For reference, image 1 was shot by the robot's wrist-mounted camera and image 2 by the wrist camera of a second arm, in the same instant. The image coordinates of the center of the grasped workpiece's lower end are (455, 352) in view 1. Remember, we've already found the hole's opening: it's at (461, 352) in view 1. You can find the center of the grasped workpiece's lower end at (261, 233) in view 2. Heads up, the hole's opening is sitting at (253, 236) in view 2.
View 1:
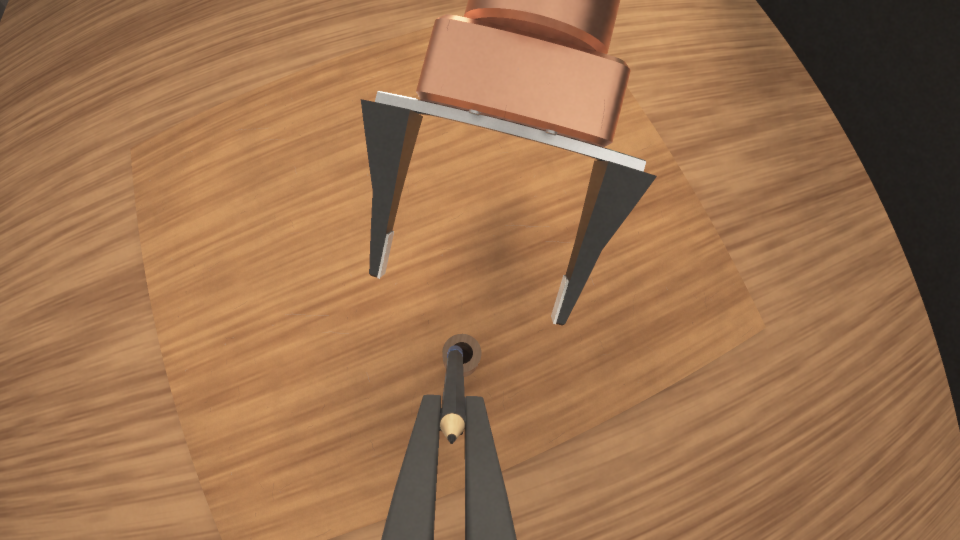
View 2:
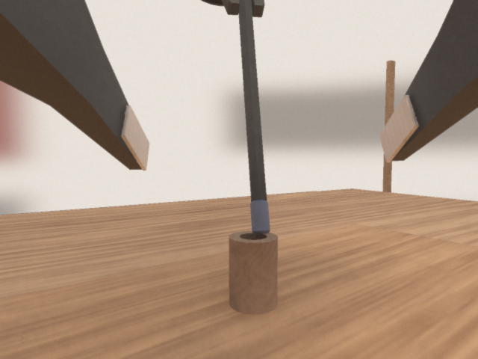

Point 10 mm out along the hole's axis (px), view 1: (462, 350)
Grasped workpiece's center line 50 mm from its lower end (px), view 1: (454, 370)
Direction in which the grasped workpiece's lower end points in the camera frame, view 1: [-0.04, 0.00, 1.00]
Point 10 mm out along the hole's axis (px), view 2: (253, 213)
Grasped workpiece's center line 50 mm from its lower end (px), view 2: (253, 125)
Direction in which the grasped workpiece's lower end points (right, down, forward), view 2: [0.06, 0.97, -0.22]
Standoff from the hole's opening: 1.0 mm
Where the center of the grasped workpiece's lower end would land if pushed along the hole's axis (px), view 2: (261, 235)
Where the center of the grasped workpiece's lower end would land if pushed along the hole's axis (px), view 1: (455, 352)
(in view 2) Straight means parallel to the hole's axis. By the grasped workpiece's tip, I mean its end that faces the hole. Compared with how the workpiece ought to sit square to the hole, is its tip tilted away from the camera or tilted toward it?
Toward it
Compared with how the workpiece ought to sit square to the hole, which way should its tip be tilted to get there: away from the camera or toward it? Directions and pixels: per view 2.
Away from the camera
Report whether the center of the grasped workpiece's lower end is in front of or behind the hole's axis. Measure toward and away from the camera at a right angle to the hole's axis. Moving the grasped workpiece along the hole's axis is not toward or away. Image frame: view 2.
Behind
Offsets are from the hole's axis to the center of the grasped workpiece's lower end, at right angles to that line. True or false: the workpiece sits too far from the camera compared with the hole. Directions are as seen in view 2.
True
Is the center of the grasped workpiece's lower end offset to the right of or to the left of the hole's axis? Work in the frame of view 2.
Right
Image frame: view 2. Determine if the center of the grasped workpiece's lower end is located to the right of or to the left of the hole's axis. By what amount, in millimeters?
Right, 3.5 mm
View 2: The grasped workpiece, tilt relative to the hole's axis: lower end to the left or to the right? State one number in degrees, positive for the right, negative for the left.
4
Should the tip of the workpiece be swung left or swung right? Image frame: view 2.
It should be swung left.
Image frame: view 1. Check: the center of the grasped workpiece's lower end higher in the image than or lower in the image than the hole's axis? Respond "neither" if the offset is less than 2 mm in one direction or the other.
neither
